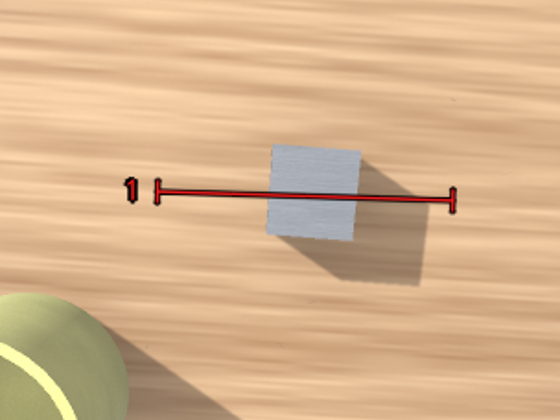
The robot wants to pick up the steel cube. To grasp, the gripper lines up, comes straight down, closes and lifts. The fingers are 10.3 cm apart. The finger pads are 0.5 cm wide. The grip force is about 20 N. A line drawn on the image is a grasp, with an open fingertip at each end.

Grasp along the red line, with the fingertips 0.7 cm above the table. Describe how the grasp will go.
It's held firmly, and lifts cleanly.
